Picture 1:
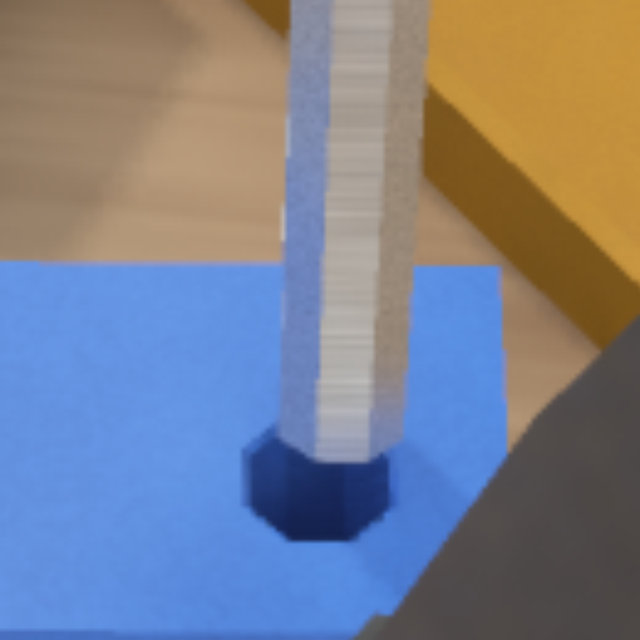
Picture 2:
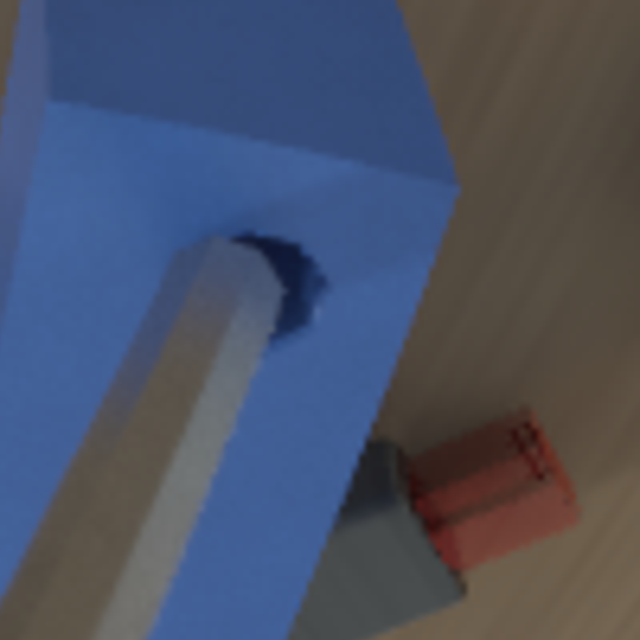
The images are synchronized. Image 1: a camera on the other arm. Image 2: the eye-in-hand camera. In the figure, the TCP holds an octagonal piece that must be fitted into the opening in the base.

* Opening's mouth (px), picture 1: (319, 477)
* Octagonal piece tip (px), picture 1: (340, 422)
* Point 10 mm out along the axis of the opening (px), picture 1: (322, 388)
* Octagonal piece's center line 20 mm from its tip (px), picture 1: (352, 165)
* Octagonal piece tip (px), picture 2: (224, 289)
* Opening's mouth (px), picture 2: (256, 294)
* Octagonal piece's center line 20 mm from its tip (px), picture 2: (156, 444)
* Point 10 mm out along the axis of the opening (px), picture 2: (266, 378)
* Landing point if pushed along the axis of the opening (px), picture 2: (222, 271)
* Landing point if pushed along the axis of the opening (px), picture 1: (339, 442)
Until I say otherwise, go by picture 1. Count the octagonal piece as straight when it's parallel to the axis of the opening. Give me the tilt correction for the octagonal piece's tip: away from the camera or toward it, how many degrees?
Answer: Away from the camera, 16°
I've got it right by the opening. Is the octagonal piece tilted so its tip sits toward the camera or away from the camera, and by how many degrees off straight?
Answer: Tip toward the camera, 16°
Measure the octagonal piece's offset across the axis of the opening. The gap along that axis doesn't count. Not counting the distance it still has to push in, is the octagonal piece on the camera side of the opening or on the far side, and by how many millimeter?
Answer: On the far side, 3 mm.
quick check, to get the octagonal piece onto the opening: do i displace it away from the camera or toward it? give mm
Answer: toward the camera, 3 mm
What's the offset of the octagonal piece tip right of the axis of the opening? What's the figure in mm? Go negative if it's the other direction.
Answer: 1
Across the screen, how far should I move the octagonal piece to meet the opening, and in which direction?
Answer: 1 mm to the left
